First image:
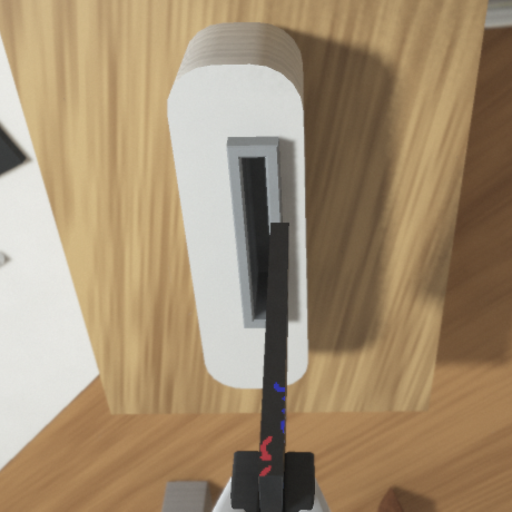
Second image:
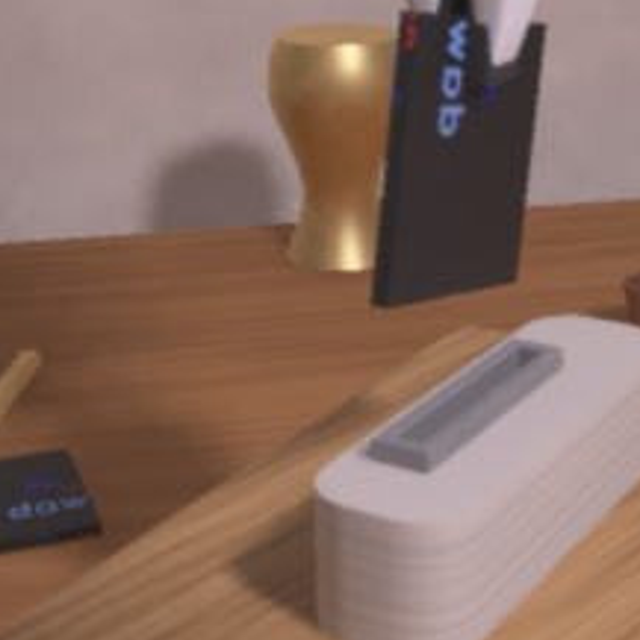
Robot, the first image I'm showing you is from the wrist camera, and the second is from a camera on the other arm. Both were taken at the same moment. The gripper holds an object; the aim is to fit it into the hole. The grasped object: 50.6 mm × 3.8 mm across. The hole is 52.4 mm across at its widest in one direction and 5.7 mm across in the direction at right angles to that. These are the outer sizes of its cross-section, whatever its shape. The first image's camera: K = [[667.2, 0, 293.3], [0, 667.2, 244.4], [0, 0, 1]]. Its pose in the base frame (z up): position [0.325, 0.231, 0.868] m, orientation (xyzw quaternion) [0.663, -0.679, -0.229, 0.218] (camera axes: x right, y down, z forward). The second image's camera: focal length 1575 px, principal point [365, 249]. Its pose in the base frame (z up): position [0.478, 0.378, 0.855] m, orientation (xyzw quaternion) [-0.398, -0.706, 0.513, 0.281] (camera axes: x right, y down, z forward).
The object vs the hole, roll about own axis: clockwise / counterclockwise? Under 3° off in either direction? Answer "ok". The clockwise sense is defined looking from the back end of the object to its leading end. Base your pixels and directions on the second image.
ok

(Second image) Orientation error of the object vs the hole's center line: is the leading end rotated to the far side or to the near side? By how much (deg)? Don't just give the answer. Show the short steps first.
If it were straight, the object would be seen about 70° from end-on
It's seen about 80° from end-on
Its back end leans 80 - 70 = 10° to the far side, so its leading end points to the near side
Final answer: Near side, 10°

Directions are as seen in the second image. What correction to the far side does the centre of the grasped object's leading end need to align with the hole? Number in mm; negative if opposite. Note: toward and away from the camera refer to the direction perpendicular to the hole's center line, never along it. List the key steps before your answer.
The second image: leading end at [447, 293], hole at [473, 389]
The first image: leading end at [280, 295], hole at [259, 247]
Let g be the gap along the axis, d the offset away from the second image's camera, and s the offset to the right in the second image
s ≈ -5.2 mm
In the second image it looks 18.8 mm out along the axis: 0.92 g + 0.4 d = 18.8
In the first image it looks 5.9 mm across the axis (right is positive): 0.57 d - 0.82 s = 5.9
Solving: g = 19.2 mm, d = 2.9 mm
Final answer: -2.9

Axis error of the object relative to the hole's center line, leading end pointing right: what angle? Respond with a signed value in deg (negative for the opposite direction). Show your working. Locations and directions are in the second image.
Leading end at [447, 293]
30 mm back along its center line: [464, 143]
If it were straight, that would be at [448, 147]
The difference has a component of 15.8 px right
At about 5.19 px/mm, that's 15.8 / 5.19 = 3.0 mm
Its back end leans asin(3.0 / 30) = 6° that way, so its leading end points left
Final answer: -6

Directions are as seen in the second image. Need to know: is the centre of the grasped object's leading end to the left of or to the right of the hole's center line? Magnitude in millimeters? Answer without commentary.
Left, 5.2 mm

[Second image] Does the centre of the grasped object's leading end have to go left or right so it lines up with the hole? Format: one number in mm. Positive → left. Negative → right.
-5.2

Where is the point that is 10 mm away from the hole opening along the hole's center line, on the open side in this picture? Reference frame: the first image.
[257, 271]

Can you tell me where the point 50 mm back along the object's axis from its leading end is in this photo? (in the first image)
[273, 508]

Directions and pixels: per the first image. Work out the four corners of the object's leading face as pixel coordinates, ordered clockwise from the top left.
[270, 221], [289, 222], [287, 354], [273, 354]

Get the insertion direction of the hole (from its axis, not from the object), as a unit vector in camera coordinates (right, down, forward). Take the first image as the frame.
[0.01, -0.60, 0.80]

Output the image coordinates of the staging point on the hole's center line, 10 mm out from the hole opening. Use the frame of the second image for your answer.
[473, 343]

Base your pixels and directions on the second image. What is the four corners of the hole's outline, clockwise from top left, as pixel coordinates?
[394, 434], [519, 344], [543, 349], [420, 441]

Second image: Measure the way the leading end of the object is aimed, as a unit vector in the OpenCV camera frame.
[-0.10, 0.98, 0.16]

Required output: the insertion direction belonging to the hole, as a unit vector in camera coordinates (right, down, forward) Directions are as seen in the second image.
[0.01, 0.95, 0.31]

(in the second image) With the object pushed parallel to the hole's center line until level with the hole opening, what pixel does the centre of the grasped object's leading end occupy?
[447, 383]

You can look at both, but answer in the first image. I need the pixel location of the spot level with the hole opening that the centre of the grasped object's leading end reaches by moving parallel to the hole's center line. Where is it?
[282, 247]
